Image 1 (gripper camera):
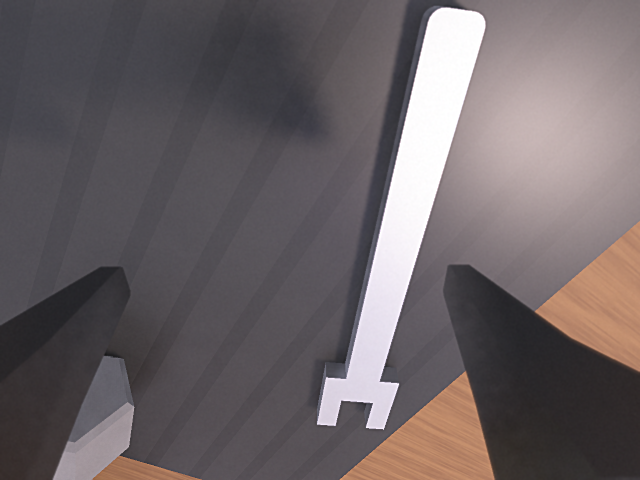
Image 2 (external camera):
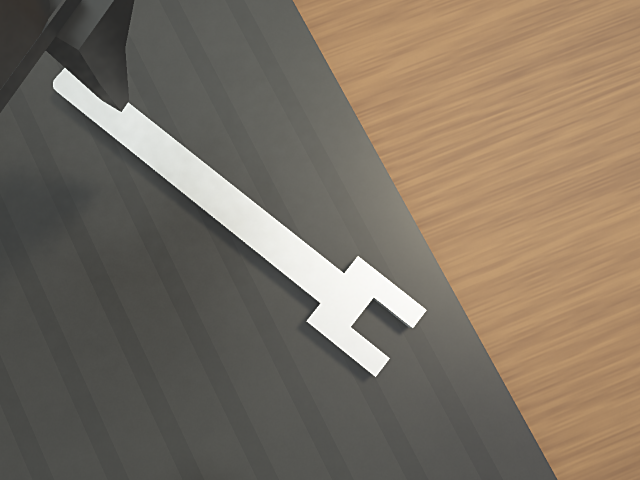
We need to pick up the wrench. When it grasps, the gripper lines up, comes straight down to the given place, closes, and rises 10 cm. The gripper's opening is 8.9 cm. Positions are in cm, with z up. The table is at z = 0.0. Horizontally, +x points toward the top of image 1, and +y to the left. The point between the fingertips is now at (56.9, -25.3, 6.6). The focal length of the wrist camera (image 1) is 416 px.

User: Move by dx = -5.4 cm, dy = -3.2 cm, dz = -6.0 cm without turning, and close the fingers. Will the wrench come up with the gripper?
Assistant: Yes.

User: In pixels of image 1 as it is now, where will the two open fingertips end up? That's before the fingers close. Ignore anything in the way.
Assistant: (273, 292) and (462, 291)

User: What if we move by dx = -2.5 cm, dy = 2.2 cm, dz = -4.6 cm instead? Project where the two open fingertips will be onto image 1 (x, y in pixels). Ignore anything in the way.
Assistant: (132, 258) and (351, 257)
